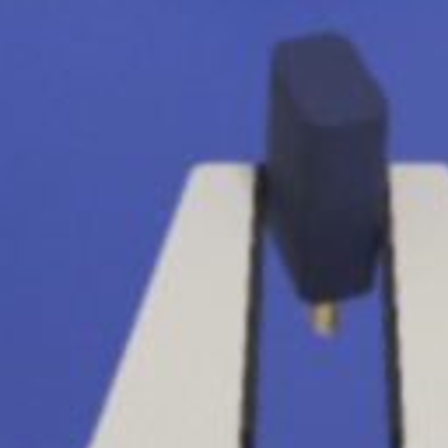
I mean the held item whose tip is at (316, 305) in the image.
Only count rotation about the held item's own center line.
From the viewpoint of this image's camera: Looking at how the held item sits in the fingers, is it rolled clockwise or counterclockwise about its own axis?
counterclockwise
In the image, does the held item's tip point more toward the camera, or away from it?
away
